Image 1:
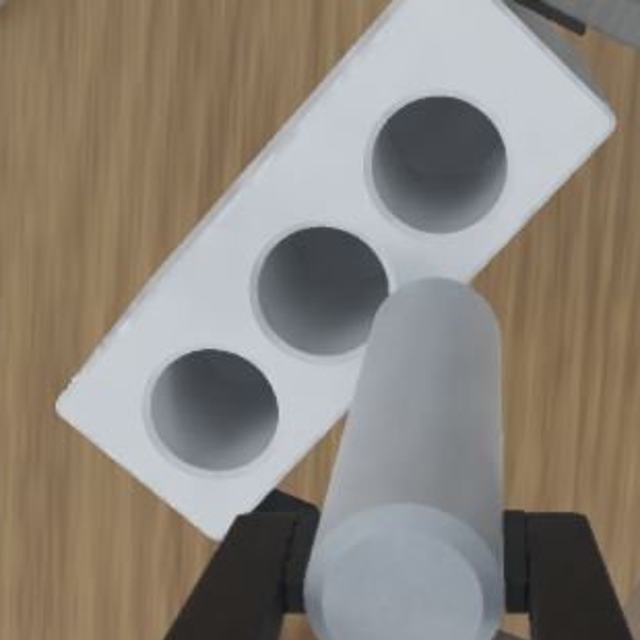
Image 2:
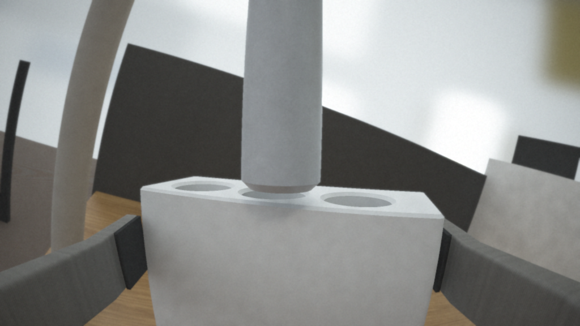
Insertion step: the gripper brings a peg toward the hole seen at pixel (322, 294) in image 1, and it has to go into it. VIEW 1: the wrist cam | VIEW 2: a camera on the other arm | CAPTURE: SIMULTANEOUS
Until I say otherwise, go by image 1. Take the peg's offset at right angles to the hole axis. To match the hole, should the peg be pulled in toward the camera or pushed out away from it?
Pulled in
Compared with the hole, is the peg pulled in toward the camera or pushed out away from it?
Pushed out
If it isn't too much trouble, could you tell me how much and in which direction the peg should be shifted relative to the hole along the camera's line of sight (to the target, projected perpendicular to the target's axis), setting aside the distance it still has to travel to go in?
1.8 mm toward the camera
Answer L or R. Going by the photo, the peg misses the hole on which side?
R
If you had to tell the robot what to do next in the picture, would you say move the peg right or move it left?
I'd say move it left.
